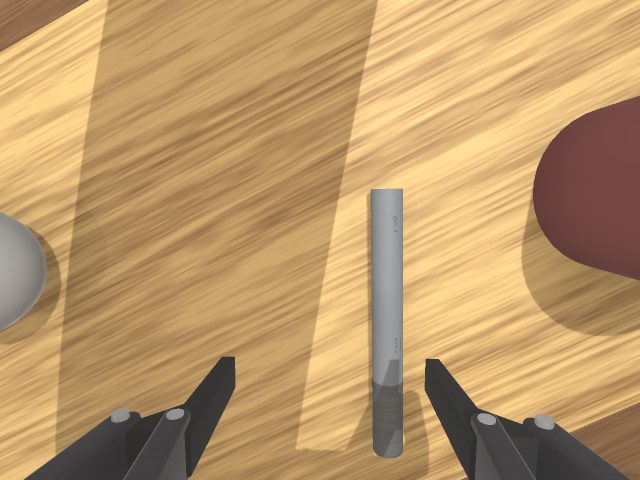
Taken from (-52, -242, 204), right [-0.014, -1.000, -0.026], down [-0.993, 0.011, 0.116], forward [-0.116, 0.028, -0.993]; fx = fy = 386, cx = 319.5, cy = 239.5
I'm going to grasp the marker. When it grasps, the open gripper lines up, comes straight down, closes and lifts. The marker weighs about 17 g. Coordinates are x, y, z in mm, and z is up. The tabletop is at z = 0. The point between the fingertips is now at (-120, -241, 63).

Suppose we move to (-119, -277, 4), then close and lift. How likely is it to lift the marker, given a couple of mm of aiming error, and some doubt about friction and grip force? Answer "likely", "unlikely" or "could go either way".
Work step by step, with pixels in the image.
Open fingertips: (327, 320) and (464, 321)
Their height above the table: 4 mm
Way in: clear.
The fingers overlap it by 12 mm from their tips.
Width at the pads: 15 mm
Once gripped, the pads press on it head-on.
Weight: about 17 g
Center of mass: (387, 324), 0 mm horizontally from the middle of where it's gripped
The pads can hold that.
Answer: likely

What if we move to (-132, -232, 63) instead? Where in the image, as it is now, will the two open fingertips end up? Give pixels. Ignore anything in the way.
(212, 401) and (399, 403)

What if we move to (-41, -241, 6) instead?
(256, 172) and (400, 172)
